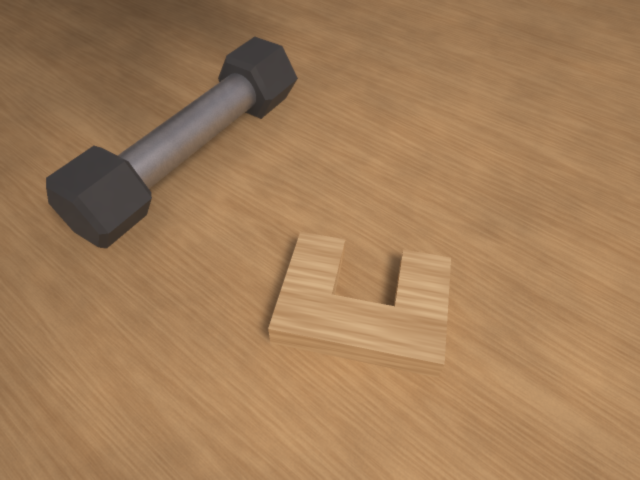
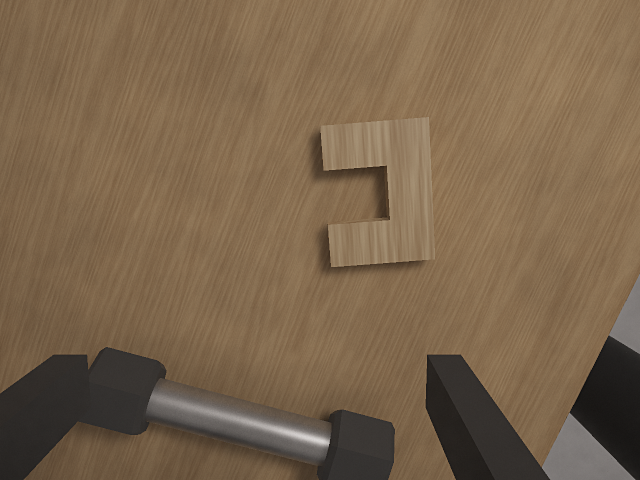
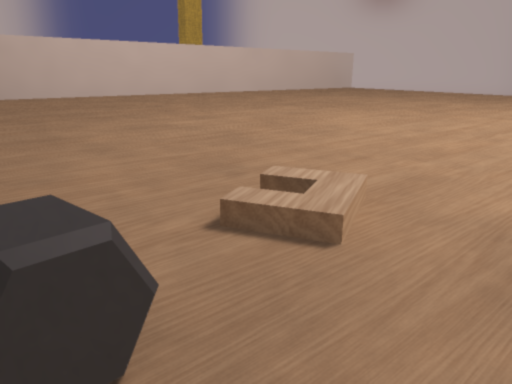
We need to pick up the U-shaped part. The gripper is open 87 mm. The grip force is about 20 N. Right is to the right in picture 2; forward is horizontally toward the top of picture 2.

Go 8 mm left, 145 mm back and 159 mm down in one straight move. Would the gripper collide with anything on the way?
Yes.
